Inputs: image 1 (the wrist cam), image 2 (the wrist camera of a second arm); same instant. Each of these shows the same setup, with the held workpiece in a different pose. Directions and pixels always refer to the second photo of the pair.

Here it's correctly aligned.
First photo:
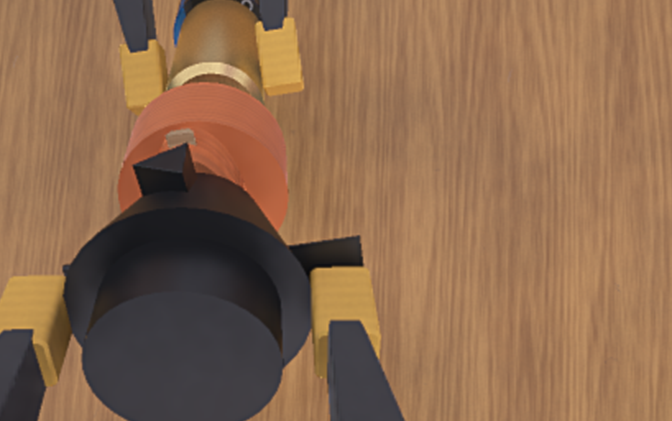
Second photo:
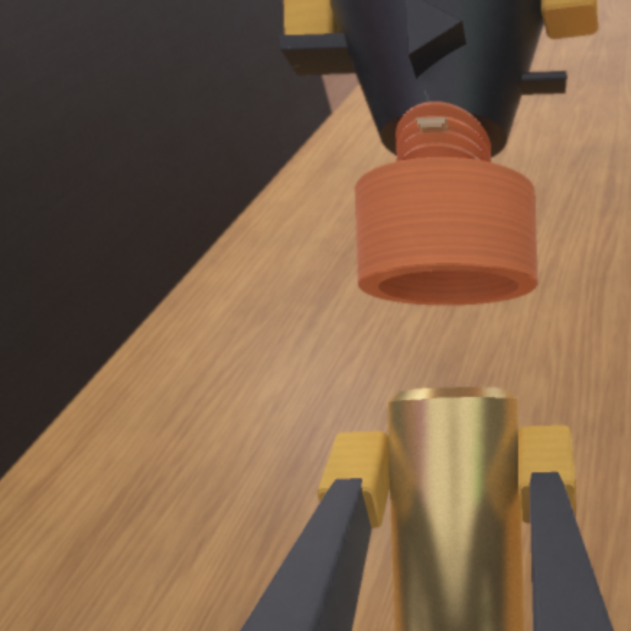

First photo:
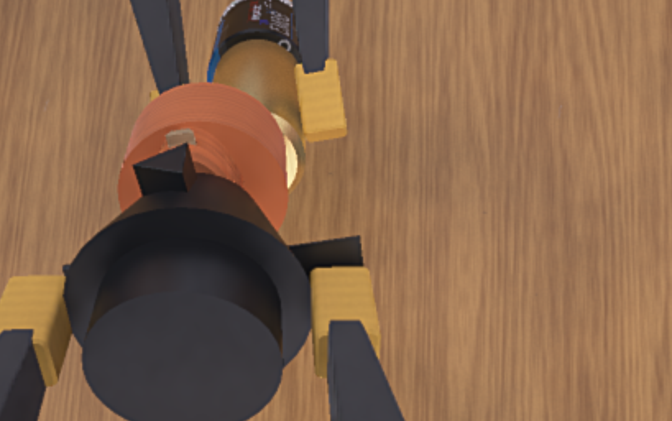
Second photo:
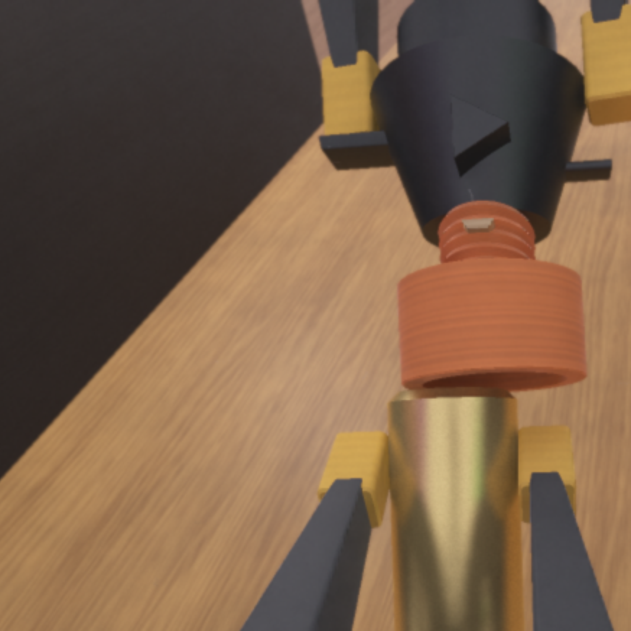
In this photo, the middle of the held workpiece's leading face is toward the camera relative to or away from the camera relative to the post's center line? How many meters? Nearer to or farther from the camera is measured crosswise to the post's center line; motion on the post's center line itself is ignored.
0.0049 m toward
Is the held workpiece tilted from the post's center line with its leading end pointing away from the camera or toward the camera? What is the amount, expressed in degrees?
3° toward
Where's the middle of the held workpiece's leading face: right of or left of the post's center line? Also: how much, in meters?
0.0077 m right

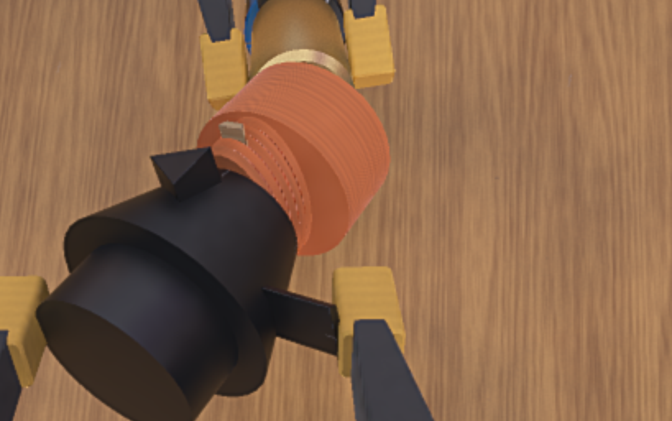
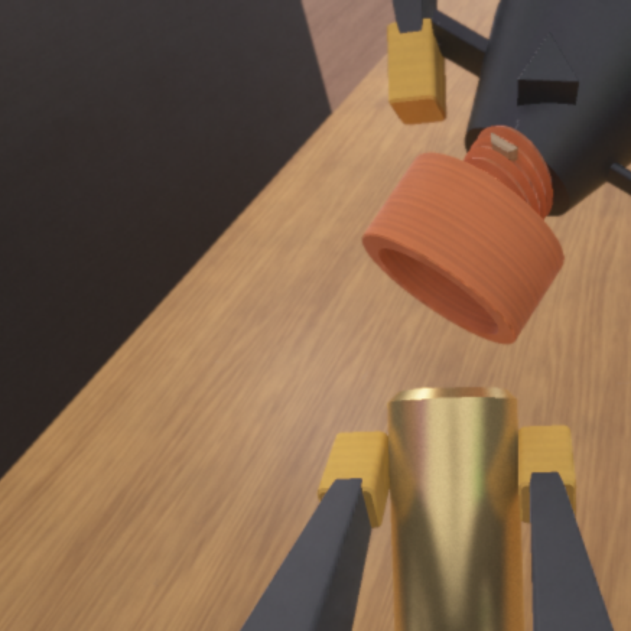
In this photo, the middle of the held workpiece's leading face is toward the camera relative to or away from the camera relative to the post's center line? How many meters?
0.0008 m toward
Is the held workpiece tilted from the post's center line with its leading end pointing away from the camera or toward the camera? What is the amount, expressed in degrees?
3° toward
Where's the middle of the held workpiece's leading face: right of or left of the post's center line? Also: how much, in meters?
0.0019 m left

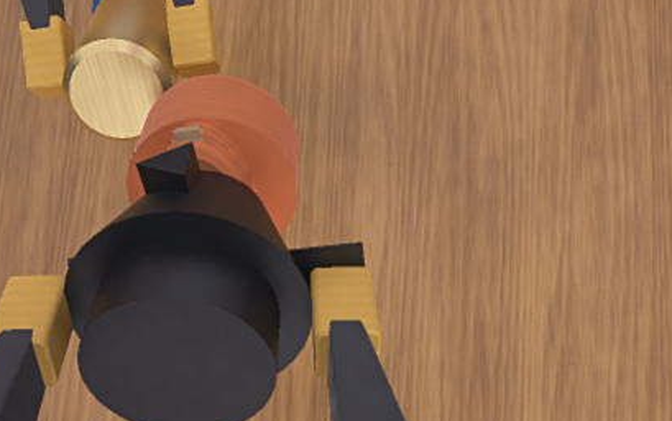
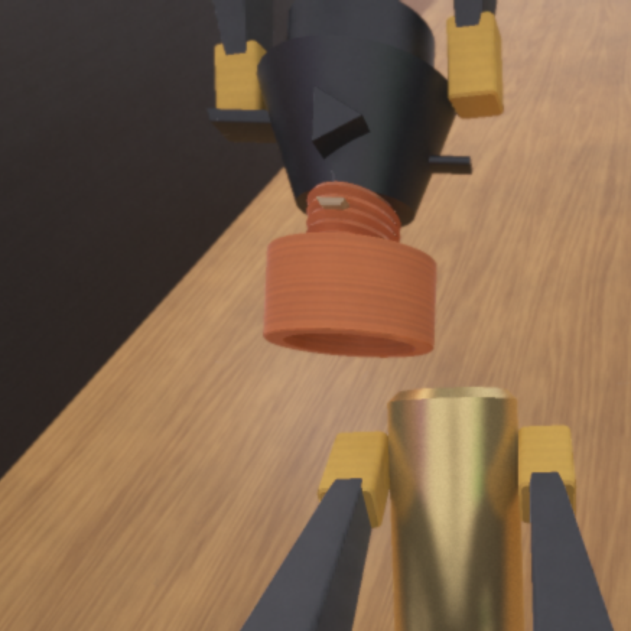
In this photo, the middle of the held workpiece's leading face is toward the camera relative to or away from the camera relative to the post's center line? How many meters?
0.0141 m away
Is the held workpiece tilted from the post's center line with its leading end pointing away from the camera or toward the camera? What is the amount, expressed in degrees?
1° toward
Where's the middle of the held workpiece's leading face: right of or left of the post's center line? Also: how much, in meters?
0.0188 m left

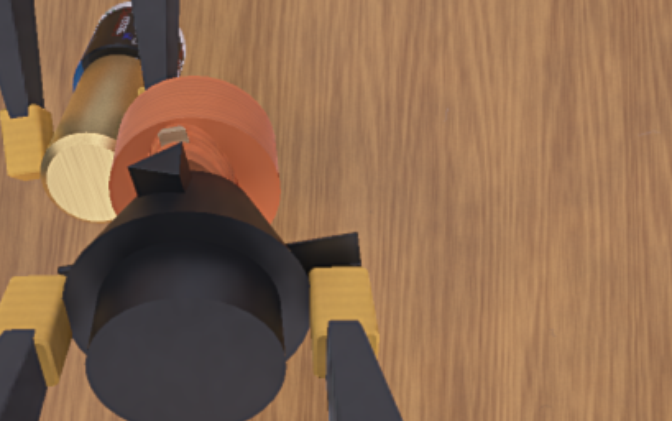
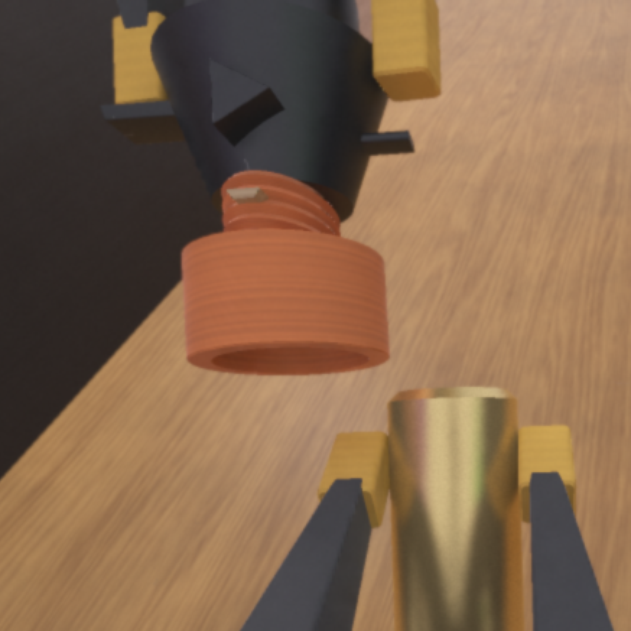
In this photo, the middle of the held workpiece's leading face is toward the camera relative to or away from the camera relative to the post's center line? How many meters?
0.0016 m toward
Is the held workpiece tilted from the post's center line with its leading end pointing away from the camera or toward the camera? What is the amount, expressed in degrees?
3° toward
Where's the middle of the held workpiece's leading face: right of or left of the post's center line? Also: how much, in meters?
0.0275 m left
